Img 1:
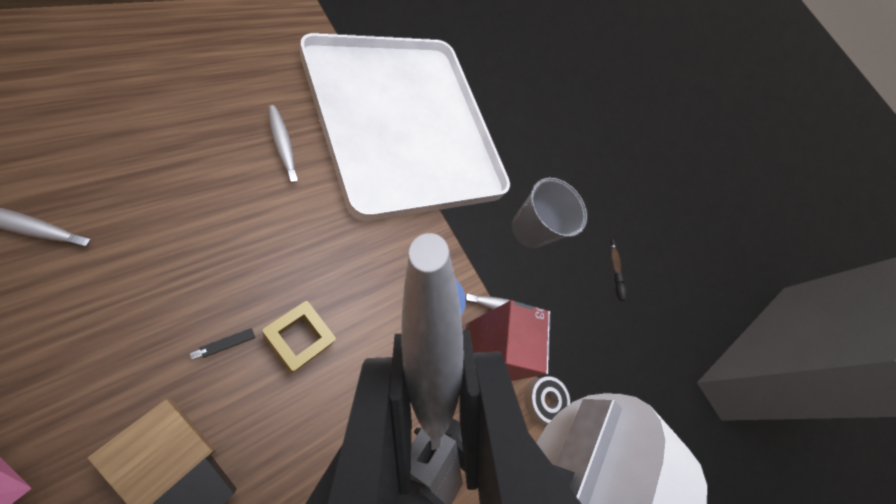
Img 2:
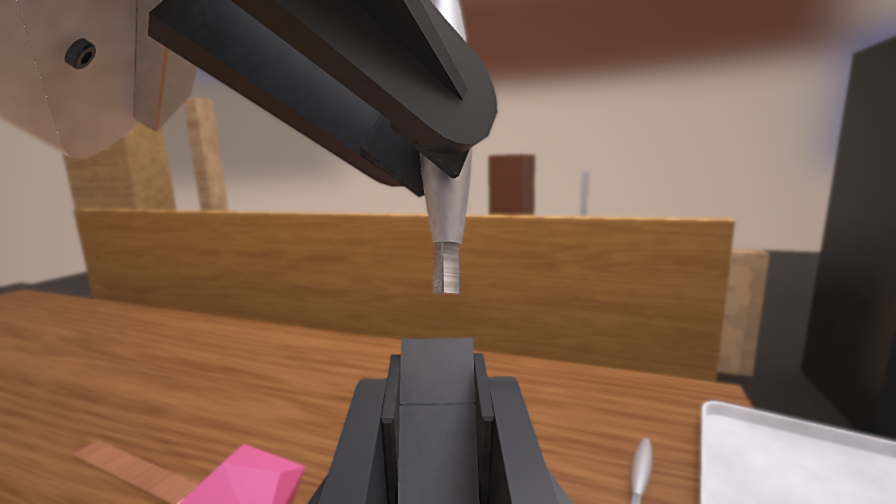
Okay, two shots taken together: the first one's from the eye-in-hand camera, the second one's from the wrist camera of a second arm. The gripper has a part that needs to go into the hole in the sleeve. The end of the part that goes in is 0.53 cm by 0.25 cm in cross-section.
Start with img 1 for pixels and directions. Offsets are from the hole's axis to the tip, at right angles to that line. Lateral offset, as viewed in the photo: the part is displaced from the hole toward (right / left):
Right

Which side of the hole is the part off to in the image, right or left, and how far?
Right, 3.2 mm

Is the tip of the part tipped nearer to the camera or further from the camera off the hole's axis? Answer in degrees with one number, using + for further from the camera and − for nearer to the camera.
4

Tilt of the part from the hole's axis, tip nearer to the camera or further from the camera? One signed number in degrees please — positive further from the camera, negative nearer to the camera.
4

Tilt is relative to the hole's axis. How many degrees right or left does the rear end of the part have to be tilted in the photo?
3° left.

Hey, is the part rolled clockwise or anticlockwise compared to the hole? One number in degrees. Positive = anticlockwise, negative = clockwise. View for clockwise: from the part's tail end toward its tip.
32

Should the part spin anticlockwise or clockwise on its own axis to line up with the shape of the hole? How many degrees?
32° clockwise
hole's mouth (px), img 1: (427, 452)
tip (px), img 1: (436, 438)
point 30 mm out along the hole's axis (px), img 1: (412, 408)
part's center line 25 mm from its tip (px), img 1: (435, 403)
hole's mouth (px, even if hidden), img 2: (437, 342)
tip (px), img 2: (448, 293)
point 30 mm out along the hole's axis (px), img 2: (435, 200)
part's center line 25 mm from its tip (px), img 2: (446, 174)
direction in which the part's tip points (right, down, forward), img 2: [0.01, 0.97, -0.25]
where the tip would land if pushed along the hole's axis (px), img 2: (449, 340)
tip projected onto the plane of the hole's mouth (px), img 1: (439, 450)

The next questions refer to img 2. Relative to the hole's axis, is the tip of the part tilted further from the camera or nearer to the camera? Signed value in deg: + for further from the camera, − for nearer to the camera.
5
